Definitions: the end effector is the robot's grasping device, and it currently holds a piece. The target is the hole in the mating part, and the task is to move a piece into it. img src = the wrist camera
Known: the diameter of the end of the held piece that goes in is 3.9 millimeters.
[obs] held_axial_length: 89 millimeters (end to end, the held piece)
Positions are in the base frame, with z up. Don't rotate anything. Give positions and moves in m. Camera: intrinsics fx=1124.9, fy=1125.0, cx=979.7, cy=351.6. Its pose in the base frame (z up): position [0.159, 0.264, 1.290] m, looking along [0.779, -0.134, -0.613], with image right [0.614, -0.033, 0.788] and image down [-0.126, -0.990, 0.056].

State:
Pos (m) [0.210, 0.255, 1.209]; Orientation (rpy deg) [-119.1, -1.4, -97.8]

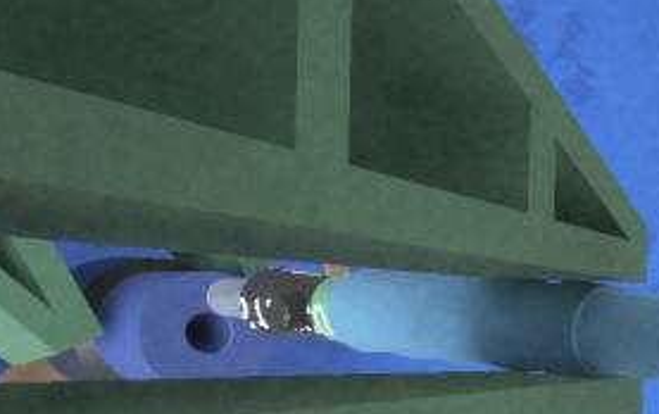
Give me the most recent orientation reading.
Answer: [-119.1, -1.4, -97.8]
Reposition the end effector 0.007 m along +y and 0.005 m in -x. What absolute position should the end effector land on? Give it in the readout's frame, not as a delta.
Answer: [0.205, 0.262, 1.209]
